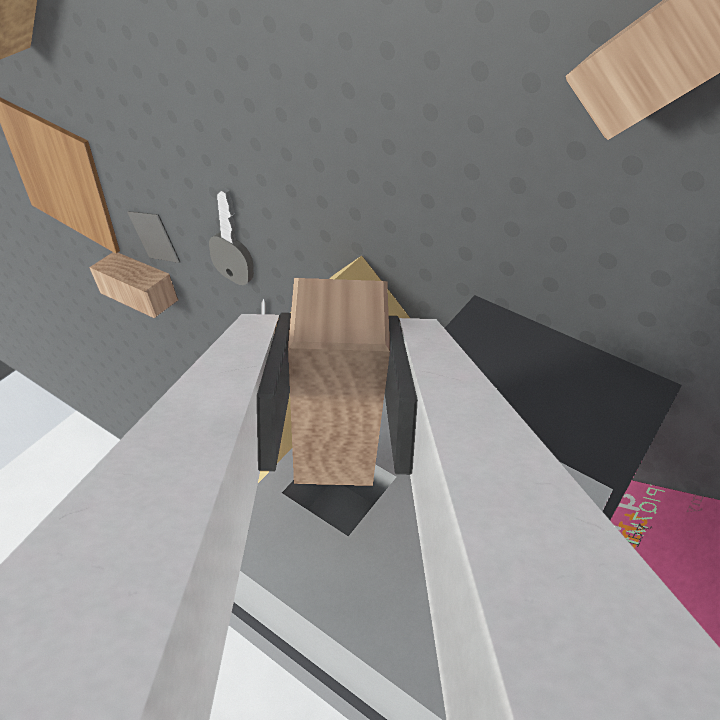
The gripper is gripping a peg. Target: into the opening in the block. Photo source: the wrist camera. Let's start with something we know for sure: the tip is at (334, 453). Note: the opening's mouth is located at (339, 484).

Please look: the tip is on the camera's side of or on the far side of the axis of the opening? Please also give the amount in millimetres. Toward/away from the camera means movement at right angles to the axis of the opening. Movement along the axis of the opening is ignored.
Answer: Far side, 5.1 mm
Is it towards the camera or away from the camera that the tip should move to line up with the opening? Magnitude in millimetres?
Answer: Towards, 5.1 mm
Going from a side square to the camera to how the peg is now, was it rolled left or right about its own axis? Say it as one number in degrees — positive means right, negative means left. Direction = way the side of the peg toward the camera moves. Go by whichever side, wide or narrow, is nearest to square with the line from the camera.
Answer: 1
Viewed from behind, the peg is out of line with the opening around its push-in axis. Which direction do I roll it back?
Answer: Clockwise
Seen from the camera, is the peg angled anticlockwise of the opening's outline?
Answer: Yes
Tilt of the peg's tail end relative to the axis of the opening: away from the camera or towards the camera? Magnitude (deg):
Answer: Towards, 3 degrees
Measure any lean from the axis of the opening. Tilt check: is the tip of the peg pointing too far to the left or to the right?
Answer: left
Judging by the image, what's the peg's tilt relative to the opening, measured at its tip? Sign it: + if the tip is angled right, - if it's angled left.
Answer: -3°
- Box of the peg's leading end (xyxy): [298, 424, 368, 484]
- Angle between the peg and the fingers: 62 degrees
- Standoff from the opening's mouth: 4.5 mm
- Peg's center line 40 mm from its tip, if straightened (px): (327, 315)
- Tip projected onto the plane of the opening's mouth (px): (334, 465)
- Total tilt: 4 degrees
